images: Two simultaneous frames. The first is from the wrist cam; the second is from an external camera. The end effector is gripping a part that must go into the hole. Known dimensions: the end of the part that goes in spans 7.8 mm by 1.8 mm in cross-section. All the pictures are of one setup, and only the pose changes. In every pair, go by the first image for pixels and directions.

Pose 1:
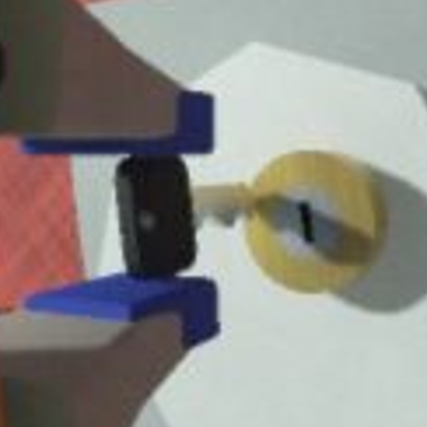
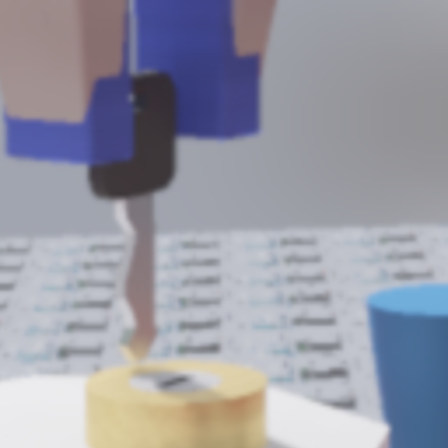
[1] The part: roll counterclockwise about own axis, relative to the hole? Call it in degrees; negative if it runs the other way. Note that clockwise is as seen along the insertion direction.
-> -1
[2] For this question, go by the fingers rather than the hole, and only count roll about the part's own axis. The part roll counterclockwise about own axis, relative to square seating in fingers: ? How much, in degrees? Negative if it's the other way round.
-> 6
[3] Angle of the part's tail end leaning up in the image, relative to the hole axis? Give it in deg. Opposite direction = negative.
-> 0
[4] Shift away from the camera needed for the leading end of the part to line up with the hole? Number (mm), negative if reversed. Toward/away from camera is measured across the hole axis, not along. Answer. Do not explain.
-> -10.5
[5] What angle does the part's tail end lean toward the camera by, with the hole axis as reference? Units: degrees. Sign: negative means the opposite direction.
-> 0

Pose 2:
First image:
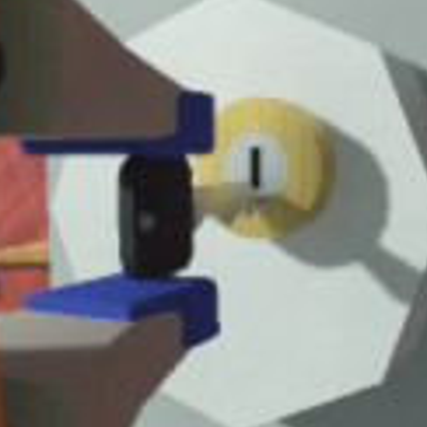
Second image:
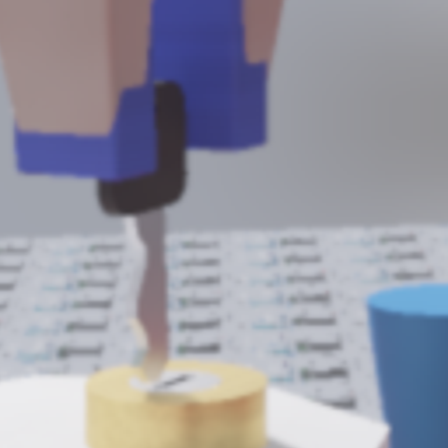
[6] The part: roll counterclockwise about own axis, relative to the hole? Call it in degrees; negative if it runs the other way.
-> 0
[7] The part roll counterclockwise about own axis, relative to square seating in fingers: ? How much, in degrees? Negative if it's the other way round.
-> 0
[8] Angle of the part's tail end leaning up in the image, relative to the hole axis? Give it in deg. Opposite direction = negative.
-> -1
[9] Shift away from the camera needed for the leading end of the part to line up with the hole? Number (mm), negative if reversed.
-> -0.8
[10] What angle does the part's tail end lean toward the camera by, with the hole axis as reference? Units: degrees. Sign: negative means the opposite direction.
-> -1
